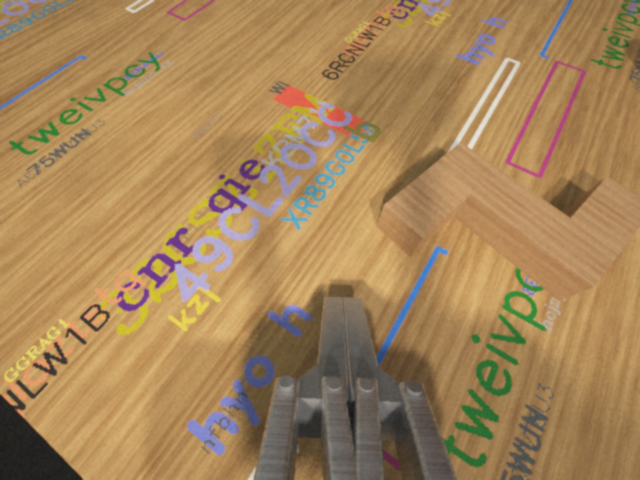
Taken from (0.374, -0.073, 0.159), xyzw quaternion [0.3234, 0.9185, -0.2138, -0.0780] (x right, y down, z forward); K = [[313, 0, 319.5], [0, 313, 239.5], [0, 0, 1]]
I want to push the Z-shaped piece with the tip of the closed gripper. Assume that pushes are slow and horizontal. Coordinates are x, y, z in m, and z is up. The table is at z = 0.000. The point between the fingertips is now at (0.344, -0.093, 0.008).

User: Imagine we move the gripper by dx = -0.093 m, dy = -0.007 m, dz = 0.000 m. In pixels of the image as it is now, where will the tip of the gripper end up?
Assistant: (457, 202)

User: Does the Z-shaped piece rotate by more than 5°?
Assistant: Yes.

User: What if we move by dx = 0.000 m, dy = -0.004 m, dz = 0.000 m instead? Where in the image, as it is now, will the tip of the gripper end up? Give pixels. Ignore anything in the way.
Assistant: (336, 306)

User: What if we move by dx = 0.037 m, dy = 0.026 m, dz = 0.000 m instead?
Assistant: (315, 416)

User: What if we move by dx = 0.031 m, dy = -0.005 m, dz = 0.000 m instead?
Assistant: (282, 346)
